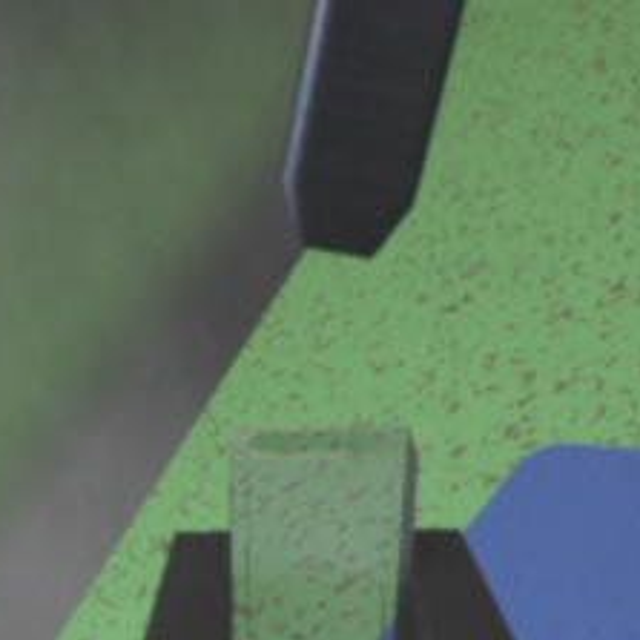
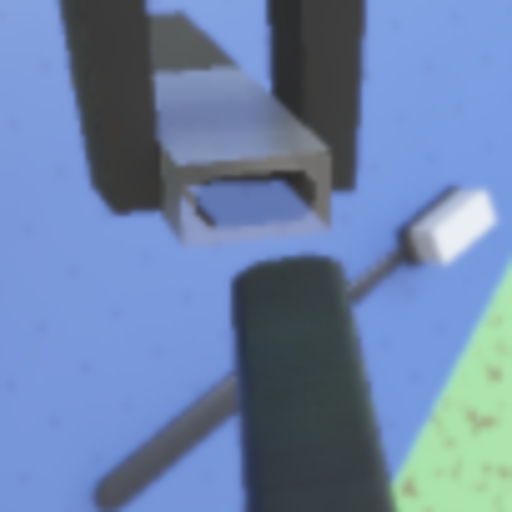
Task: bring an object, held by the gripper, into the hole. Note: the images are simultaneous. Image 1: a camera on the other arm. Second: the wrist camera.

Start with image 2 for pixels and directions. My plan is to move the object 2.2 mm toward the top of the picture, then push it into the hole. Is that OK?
No. Tilt the object's back end 11.3° right, pivoting on its leading end. Roll it 5.9° clockwise, as seen from its back end. Then make that move, and slide it straight in.

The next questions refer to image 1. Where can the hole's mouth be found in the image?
[321, 441]

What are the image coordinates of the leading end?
[333, 250]

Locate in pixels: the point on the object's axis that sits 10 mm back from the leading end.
[368, 94]

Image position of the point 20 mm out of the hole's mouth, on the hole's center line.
[330, 150]

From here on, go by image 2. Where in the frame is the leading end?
[285, 268]

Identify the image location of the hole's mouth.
[256, 199]

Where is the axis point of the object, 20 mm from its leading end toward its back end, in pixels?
[296, 345]

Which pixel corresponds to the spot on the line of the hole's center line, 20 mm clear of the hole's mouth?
[311, 263]

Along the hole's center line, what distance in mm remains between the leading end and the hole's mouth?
13.2 mm

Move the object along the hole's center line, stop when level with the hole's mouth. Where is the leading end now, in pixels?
[251, 225]

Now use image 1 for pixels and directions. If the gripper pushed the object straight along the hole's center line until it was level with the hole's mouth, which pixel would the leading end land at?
[327, 431]
